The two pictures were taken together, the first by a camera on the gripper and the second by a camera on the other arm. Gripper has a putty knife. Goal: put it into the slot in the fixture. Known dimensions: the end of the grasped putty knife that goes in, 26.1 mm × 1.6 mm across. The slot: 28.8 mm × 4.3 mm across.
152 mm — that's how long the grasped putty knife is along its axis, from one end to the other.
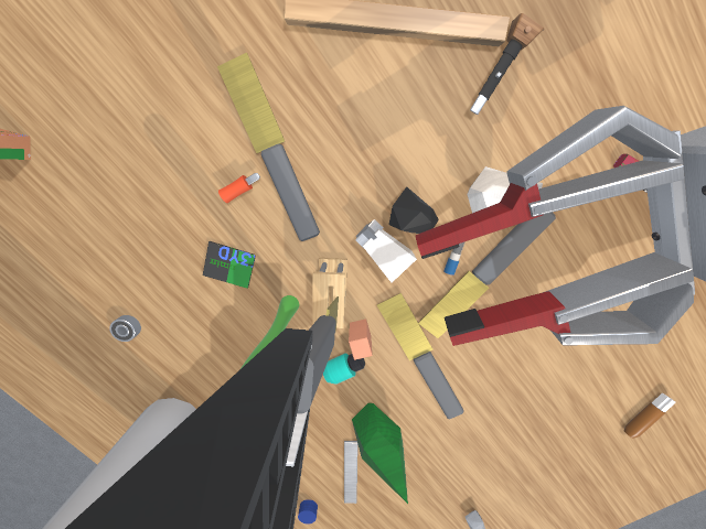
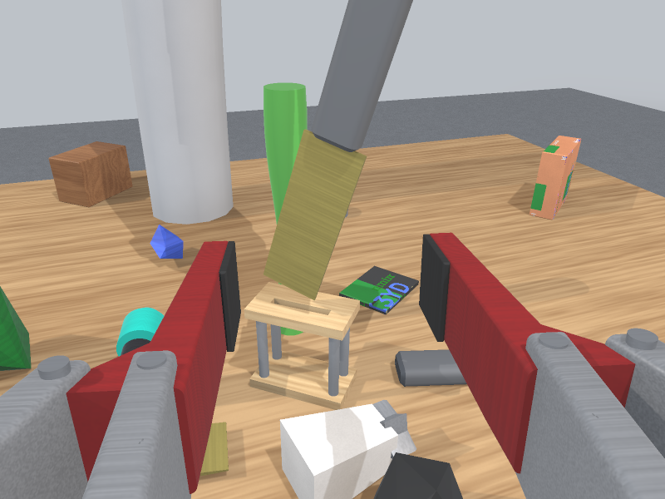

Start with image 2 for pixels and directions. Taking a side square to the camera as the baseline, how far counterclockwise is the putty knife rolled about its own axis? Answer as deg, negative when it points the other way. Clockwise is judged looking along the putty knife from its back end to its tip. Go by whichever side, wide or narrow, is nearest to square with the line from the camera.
-16
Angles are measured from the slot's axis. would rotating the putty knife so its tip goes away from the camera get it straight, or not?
no
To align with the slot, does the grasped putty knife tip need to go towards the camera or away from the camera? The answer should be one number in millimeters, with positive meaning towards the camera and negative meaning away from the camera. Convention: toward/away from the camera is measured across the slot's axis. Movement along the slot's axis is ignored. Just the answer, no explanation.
-4.7
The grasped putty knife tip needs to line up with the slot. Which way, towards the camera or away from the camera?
away
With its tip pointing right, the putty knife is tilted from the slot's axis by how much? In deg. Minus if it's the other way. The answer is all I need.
-16
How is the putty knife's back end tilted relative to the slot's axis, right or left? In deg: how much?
16° right
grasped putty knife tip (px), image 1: (337, 312)
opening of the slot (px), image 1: (330, 302)
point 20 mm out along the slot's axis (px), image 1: (328, 313)
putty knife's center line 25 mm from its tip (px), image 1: (333, 318)
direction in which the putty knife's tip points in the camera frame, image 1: [0.04, -0.01, 1.00]
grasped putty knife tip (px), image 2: (289, 287)
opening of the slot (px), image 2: (300, 306)
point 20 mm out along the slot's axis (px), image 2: (299, 268)
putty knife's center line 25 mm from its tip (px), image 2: (303, 240)
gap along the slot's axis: 13.5 mm
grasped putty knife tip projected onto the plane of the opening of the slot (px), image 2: (289, 312)
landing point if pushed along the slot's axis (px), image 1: (338, 305)
